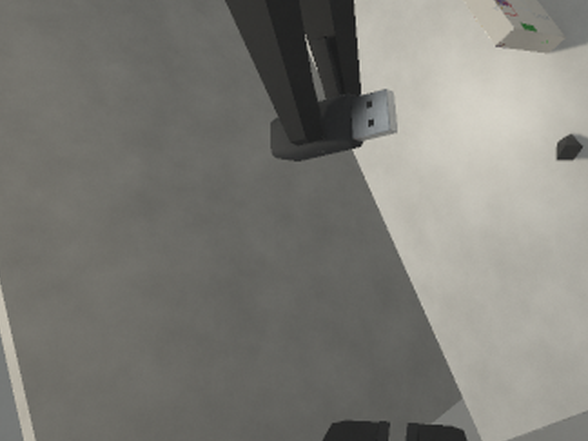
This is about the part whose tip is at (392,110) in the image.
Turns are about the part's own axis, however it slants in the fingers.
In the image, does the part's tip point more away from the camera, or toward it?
Toward
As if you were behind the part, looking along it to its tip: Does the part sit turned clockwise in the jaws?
No
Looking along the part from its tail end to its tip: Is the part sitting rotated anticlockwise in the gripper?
Yes
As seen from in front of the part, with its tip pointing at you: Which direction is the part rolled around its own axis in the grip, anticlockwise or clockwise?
Clockwise
